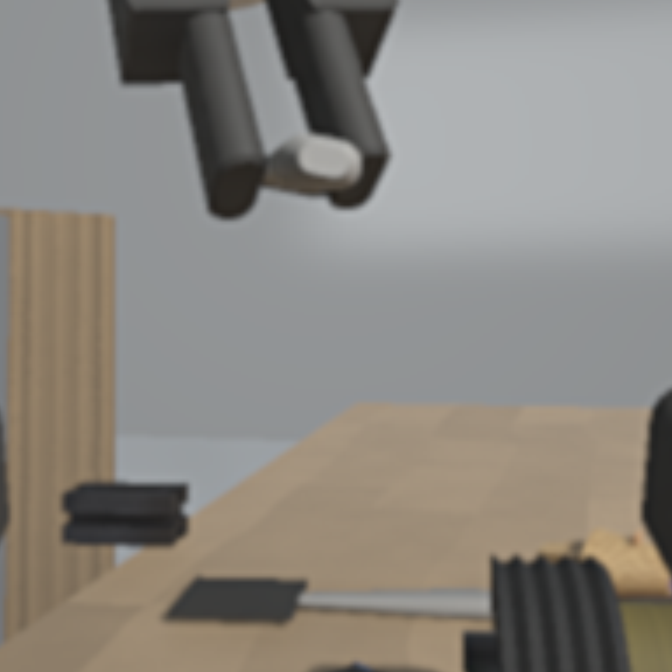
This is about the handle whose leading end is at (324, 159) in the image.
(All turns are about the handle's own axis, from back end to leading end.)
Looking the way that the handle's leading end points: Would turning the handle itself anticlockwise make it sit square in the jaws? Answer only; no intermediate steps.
no
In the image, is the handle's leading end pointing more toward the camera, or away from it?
toward
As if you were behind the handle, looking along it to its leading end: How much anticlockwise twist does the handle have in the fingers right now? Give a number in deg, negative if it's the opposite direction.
16
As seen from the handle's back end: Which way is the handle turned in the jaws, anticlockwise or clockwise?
anticlockwise
